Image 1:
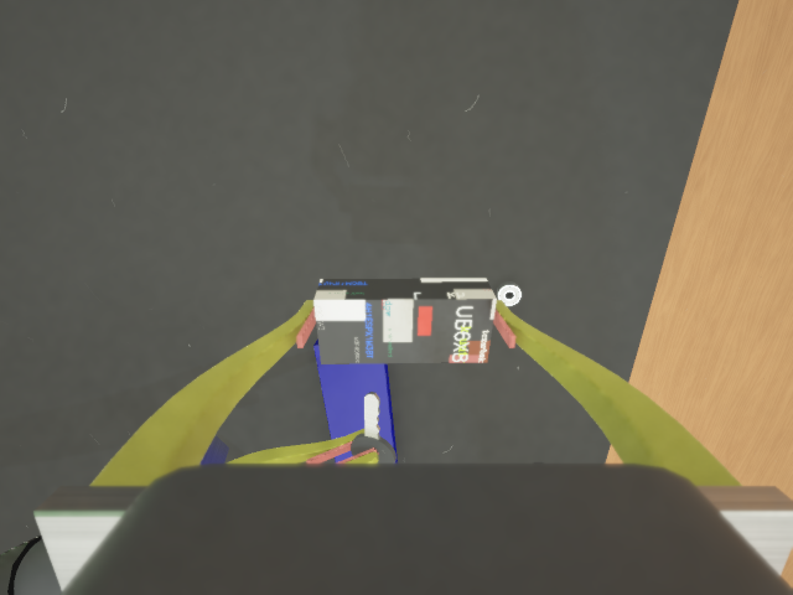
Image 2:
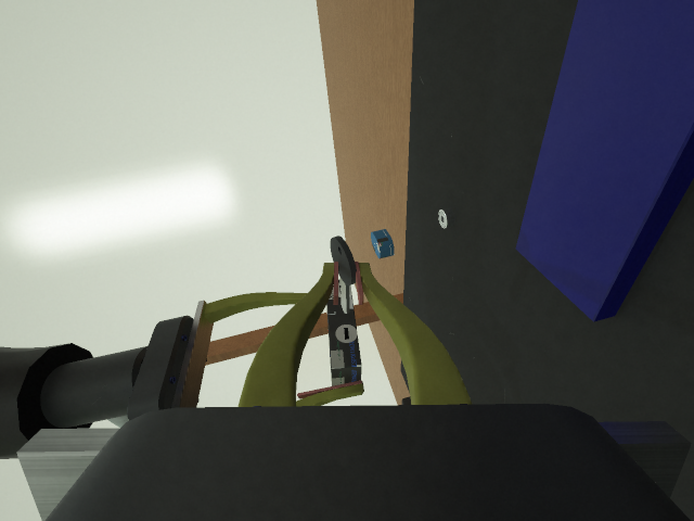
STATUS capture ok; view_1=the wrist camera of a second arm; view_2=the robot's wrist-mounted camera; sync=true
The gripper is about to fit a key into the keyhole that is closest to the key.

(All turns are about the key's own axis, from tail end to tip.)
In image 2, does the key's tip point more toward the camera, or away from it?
away
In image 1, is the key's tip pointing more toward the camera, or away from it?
toward
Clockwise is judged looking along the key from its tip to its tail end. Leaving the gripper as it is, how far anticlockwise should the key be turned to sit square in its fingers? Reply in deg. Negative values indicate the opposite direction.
25
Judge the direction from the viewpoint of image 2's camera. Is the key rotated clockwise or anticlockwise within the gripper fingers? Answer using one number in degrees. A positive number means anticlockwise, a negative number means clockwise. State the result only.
25
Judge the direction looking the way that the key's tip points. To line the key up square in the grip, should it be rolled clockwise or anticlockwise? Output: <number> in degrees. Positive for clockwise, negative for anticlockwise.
25
